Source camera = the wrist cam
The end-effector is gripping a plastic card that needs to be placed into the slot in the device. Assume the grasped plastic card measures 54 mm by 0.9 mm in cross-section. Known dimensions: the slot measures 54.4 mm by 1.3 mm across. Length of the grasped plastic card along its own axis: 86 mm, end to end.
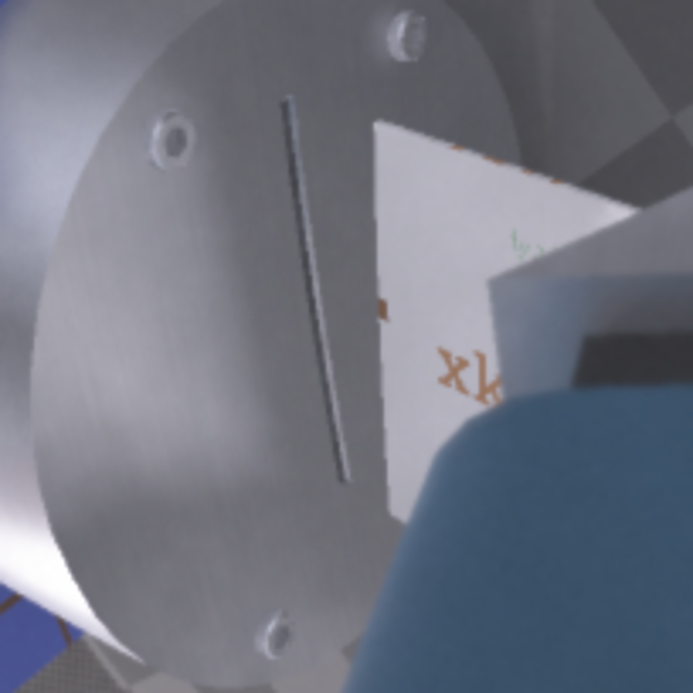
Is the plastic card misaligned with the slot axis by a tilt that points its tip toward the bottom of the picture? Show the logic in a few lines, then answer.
Tip at (381, 333)
10 mm back along its center line: (442, 362)
If it were straight, that would be at (448, 351)
The difference has a component of 12.1 px toward the bottom of the picture
At about 8.67 px/mm, that's 12.1 / 8.67 = 1.4 mm
Its tail end leans asin(1.4 / 10) = 8° that way, so its tip points toward the top of the picture
Answer: No
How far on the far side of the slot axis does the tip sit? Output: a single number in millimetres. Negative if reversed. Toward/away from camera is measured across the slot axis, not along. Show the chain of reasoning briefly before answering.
Tip at (381, 333), slot at (315, 305)
Gap along the axis ≈ 13.2 mm
Pushed straight in, it lands at (300, 311)
Its miss has a component of 12.5 px to the near side
Scale that way ≈ 5.02 px/mm
Offset = 12.5 / 5.02 = 2.5 mm
Answer: -2.5
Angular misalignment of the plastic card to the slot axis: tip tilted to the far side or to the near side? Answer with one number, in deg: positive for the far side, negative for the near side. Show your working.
Tip at (381, 333)
10 mm back along its center line: (442, 362)
If it were straight, that would be at (448, 351)
The difference has a component of 2.3 px to the near side
At about 4.74 px/mm, that's 2.3 / 4.74 = 0.5 mm
Its tail end leans asin(0.5 / 10) = 3° that way, so its tip points to the far side
Answer: 3
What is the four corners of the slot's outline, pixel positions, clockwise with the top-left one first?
(284, 110), (292, 107), (347, 473), (341, 478)
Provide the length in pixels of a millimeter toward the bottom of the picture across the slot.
7.9
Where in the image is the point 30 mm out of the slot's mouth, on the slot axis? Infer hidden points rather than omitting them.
(510, 356)
